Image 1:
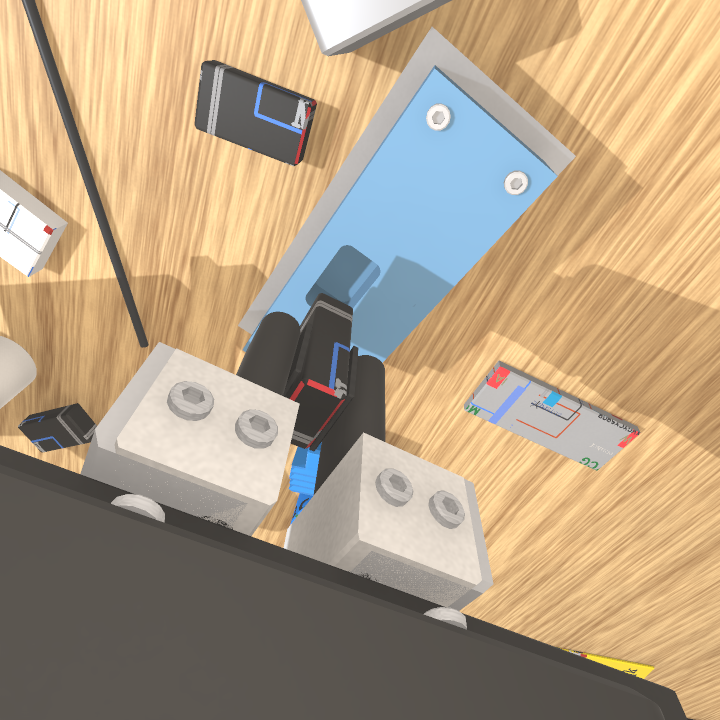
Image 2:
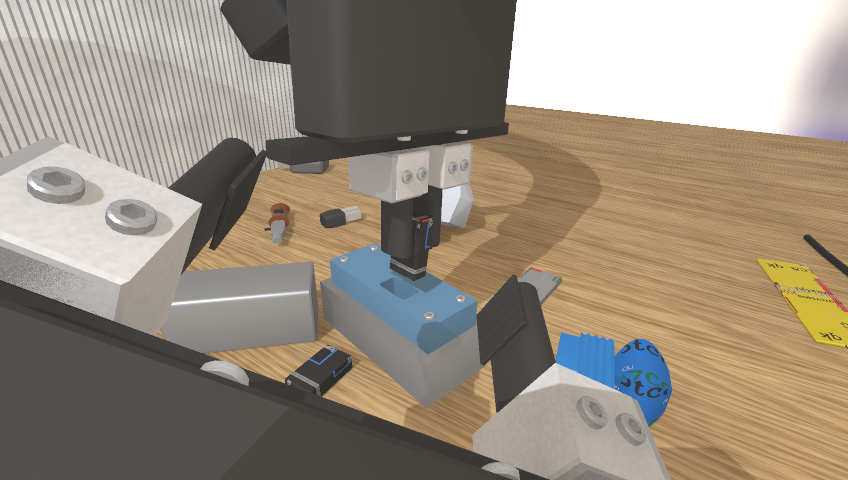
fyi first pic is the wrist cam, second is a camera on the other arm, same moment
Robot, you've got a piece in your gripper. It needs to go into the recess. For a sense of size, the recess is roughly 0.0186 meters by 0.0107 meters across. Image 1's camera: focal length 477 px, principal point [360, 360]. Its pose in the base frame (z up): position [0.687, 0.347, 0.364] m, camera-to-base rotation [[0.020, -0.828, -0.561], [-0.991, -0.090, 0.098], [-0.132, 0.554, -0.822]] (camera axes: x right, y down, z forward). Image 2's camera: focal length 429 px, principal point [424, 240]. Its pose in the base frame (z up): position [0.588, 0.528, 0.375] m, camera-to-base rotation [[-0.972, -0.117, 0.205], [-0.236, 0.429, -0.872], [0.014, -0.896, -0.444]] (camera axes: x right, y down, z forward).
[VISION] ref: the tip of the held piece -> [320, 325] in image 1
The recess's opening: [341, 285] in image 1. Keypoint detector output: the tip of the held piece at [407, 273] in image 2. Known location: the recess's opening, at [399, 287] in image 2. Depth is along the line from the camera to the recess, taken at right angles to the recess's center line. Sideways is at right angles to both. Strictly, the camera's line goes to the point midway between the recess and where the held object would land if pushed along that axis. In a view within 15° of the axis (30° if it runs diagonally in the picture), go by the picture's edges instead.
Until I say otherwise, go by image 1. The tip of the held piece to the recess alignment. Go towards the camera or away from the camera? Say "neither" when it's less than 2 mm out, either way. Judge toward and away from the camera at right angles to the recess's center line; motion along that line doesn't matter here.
Towards
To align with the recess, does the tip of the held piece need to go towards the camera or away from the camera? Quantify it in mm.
Towards, 5.6 mm
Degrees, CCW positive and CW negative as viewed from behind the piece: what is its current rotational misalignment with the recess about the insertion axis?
5.6°
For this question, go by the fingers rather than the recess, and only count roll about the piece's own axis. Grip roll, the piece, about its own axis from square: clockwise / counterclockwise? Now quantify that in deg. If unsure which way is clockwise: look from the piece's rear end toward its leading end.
Counterclockwise, 0.1 deg
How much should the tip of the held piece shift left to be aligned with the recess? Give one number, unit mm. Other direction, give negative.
-1.1
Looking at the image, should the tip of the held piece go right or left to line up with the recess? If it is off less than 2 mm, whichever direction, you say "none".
none
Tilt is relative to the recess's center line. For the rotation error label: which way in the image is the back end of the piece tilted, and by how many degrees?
Right, 7.0°
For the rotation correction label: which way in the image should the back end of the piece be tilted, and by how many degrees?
Left, 7.0°
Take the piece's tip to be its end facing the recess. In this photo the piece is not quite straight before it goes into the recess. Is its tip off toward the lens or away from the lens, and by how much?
Toward the lens, 2.3°
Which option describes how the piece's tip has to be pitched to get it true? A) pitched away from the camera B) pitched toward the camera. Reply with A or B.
A
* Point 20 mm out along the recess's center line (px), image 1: [325, 328]
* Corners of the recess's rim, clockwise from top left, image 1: [345, 241], [384, 269], [339, 325], [302, 300]
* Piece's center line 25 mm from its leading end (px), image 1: [307, 404]
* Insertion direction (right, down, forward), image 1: [0.13, -0.55, 0.82]
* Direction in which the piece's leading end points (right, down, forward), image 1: [0.03, -0.62, 0.78]
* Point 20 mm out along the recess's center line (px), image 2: [398, 250]
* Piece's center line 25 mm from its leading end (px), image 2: [412, 221]
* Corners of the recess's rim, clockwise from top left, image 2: [378, 283], [395, 276], [420, 291], [402, 300]
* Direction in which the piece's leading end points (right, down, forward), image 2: [-0.11, 0.92, 0.37]
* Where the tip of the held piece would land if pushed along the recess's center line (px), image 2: [407, 292]
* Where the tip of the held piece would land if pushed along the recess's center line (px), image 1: [329, 303]
